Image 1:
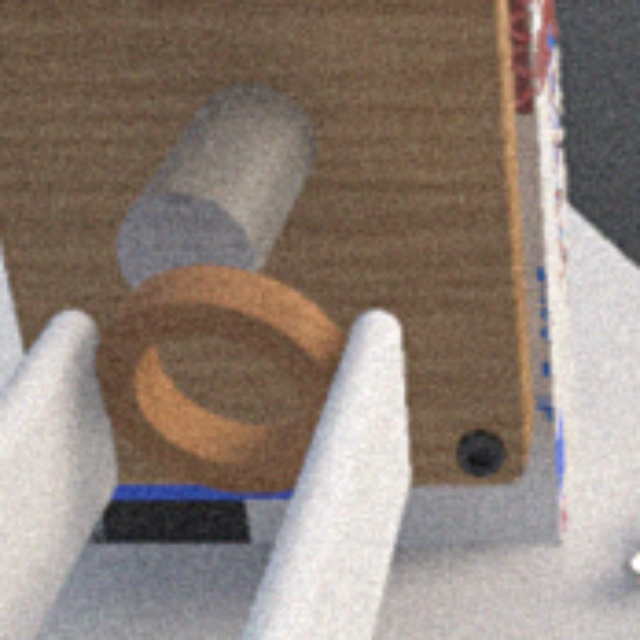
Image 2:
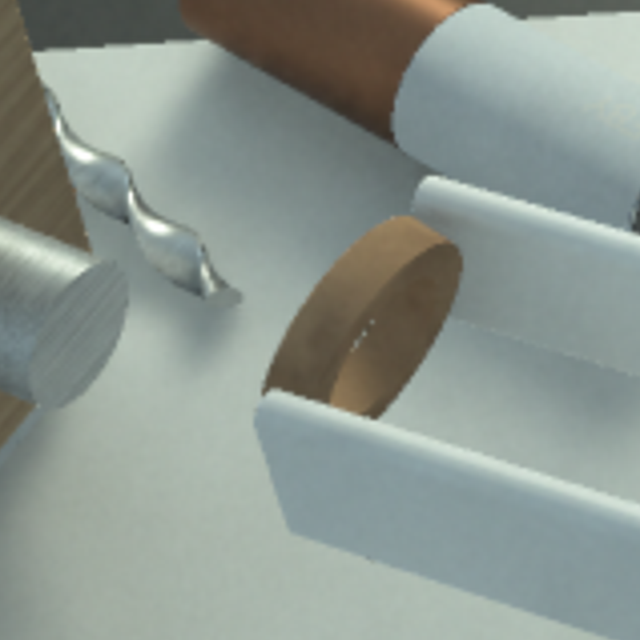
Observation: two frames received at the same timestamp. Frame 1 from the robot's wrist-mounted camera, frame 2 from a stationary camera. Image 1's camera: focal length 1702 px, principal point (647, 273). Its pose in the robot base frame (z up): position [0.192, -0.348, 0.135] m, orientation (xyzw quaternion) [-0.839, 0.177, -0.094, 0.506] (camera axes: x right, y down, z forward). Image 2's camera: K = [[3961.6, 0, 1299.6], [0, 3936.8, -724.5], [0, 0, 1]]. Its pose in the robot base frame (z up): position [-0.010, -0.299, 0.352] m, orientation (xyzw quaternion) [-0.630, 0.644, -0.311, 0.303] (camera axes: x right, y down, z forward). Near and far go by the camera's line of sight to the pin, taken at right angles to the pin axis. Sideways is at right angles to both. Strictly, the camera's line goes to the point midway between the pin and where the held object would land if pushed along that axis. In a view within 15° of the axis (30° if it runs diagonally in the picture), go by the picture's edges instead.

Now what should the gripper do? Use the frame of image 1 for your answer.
Swing the held collar's tail end 12° toward the camera, pivoting on its leading end. Shift the held collar 8.5 mm left and 5.9 mm away from the camera. Then slide it straight on.
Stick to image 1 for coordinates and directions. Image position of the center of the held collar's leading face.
(238, 363)
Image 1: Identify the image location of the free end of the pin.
(186, 257)
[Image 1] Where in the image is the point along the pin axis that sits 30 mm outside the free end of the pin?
(82, 431)
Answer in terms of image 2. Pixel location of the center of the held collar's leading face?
(340, 321)
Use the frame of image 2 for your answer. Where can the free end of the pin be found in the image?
(79, 335)
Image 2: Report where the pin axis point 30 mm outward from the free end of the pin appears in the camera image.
(366, 454)
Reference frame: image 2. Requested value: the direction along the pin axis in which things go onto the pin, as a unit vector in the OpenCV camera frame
[-0.91, -0.25, 0.32]
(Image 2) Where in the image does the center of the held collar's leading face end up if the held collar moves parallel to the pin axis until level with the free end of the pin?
(150, 245)
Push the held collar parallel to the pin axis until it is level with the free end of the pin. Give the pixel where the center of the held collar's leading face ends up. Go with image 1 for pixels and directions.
(292, 252)
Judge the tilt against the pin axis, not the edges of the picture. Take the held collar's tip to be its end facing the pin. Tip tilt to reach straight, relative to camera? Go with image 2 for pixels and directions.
6° away from the camera.
